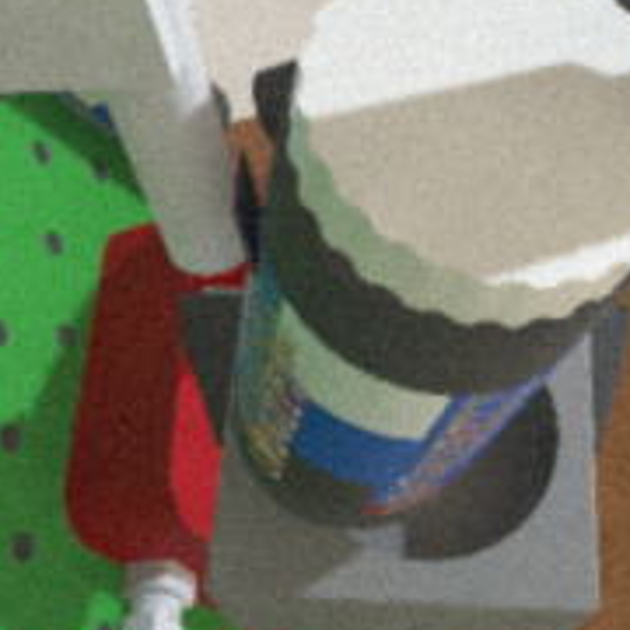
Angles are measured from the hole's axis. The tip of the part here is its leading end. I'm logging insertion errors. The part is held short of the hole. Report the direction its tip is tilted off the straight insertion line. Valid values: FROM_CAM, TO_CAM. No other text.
FROM_CAM
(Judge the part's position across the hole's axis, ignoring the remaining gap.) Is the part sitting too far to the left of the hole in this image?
Yes
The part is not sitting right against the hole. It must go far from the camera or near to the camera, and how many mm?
Near to the camera, by 2 mm.
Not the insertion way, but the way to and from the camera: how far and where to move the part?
2 mm closer to the camera
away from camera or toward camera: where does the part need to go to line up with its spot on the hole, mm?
toward camera, 2 mm
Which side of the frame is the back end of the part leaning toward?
Right
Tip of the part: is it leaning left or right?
Left.
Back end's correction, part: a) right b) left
b
